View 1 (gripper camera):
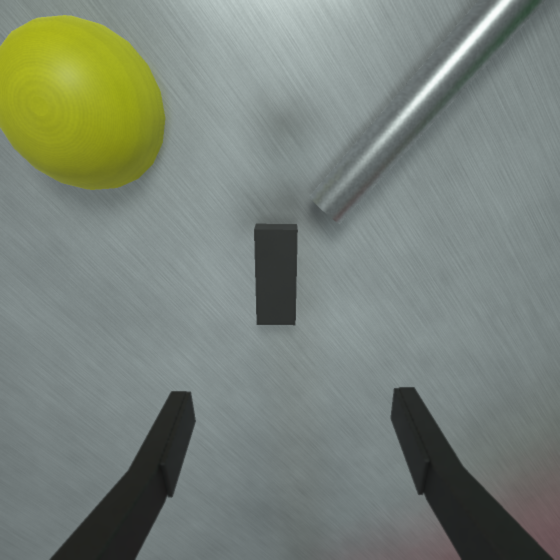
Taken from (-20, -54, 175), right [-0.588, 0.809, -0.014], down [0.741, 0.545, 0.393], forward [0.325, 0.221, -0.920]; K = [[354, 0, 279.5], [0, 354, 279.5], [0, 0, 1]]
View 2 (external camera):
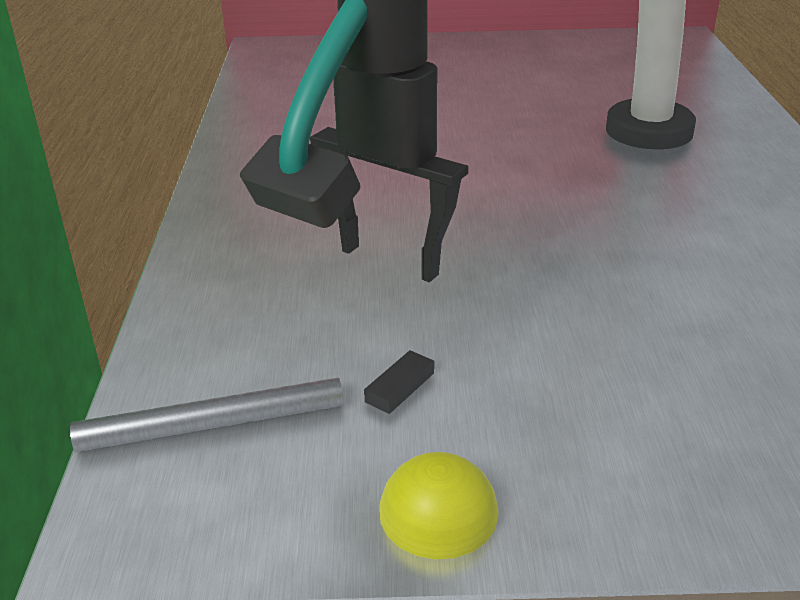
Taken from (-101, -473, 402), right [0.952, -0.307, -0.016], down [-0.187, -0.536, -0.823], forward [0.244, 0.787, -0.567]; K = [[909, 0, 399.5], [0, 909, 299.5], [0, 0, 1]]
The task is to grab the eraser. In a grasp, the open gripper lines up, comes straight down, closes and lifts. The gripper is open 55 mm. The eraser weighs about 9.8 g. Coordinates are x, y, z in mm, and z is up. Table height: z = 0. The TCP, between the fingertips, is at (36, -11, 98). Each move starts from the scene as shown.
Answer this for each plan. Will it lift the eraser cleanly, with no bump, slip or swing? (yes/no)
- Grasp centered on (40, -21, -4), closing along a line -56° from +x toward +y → no
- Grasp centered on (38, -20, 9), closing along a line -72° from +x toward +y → yes
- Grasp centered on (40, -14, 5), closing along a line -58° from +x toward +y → yes
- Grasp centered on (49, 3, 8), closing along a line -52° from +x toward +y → yes
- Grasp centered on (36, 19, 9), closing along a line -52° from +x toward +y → no
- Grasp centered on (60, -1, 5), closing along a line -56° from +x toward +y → yes
